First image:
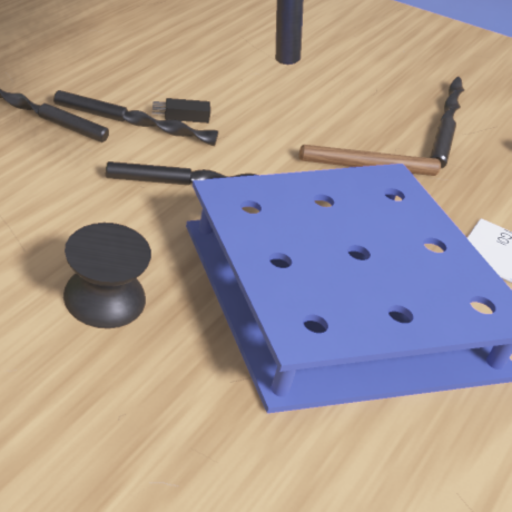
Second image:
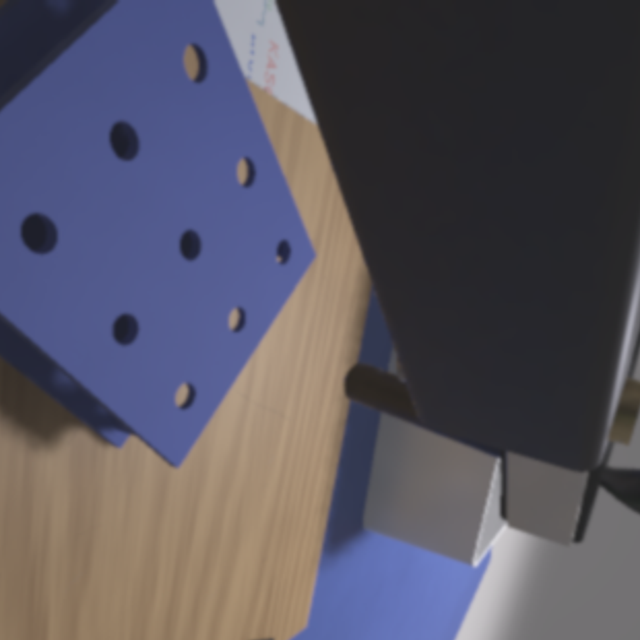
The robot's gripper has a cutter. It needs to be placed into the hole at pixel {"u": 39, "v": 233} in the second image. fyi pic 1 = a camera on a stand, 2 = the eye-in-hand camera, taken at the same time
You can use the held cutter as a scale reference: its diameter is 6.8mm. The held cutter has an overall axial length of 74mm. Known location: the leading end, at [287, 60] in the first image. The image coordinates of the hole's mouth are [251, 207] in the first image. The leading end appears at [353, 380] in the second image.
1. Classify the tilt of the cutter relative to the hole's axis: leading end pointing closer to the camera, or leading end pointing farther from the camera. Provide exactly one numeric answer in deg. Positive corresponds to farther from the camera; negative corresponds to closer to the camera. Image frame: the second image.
9
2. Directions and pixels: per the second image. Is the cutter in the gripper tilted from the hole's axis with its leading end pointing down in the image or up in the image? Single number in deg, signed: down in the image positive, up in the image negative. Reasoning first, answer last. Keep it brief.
Leading end at [353, 380]
30 mm back along its center line: [508, 439]
If it were straight, that would be at [520, 428]
The difference has a component of 11.8 px down in the image
At about 6.36 px/mm, that's 11.8 / 6.36 = 1.9 mm
Its tail end leans asin(1.9 / 30) = 4° that way, so its leading end points up in the image
Answer: -4
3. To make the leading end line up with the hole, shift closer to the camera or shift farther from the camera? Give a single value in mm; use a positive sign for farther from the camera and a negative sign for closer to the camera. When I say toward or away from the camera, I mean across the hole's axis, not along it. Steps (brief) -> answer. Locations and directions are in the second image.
The second image: leading end at [353, 380], hole at [39, 233]
The first image: leading end at [287, 60], hole at [251, 207]
Let g be the gap along the axis, d the offset away from the second image's camera, and s the offset downward in the second image
s ≈ 9.6 mm
In the second image it looks 44.0 mm out along the axis: 0.64 g + 0.77 d - 0.04 s = 44.0
In the first image it looks 41.1 mm out along the axis: 0.79 g - 0.31 d - 0.53 s = 41.1
Solving: g = 61.1 mm, d = 6.8 mm
Answer: -6.8
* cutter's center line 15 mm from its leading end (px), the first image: [289, 7]
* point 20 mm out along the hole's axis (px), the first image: [261, 158]
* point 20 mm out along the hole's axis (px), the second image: [133, 259]
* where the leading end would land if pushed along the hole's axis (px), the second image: [65, 296]
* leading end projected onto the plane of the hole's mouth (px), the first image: [249, 229]
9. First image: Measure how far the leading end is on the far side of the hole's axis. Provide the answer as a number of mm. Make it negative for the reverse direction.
-11.7
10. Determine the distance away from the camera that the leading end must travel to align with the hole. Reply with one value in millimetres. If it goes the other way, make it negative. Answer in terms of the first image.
11.7
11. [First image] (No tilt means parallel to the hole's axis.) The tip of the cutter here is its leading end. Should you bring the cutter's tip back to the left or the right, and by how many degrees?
The left, 10°
